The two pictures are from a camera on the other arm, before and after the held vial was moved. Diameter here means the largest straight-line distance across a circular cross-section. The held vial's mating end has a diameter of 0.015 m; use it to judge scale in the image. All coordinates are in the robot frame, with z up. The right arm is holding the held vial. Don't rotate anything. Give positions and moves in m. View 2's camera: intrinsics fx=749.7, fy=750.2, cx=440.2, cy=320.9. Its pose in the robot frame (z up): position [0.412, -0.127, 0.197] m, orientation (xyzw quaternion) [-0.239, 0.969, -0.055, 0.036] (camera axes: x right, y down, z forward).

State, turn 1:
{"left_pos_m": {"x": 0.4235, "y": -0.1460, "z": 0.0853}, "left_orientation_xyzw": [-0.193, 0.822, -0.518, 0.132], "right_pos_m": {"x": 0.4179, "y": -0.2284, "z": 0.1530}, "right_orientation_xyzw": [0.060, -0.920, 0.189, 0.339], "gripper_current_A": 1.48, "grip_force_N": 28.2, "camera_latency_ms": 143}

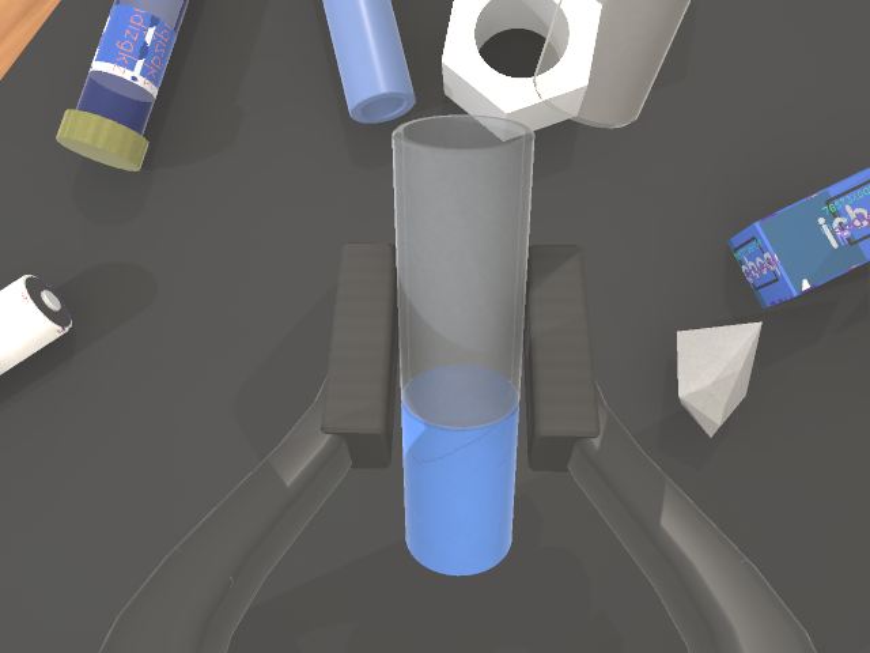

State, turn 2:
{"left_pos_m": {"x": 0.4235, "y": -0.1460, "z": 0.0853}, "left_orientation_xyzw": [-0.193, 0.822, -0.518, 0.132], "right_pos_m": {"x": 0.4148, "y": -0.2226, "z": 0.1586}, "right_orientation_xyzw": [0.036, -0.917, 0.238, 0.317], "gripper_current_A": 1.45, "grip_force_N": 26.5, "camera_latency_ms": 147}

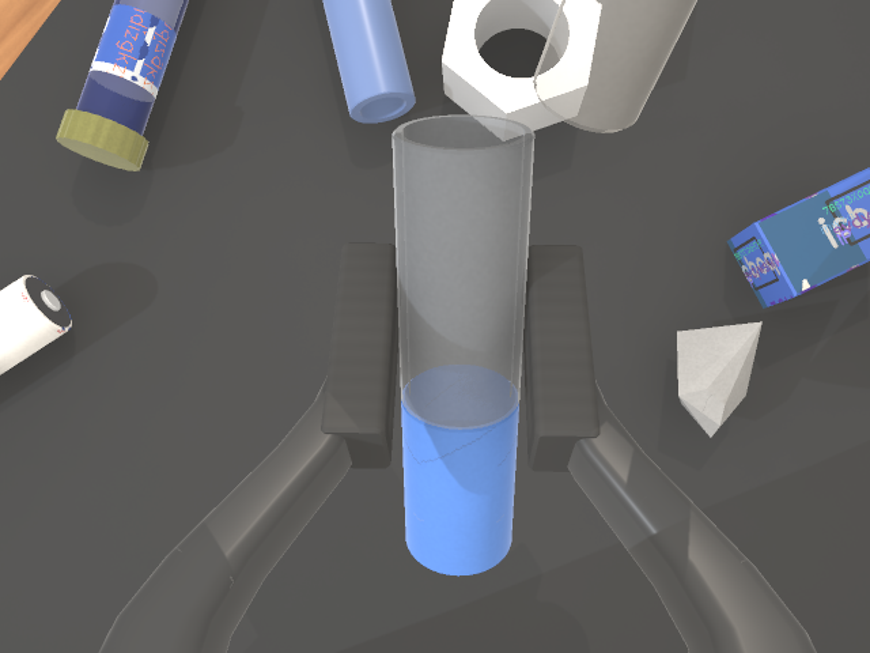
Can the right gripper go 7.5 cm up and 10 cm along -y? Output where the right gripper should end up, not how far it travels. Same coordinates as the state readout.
{"x": 0.4148, "y": -0.3226, "z": 0.2336}

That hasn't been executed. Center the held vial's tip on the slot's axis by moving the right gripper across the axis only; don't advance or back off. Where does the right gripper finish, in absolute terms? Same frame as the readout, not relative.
{"x": 0.4280, "y": -0.2131, "z": 0.1623}

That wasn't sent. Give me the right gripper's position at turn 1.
{"x": 0.4179, "y": -0.2284, "z": 0.1530}
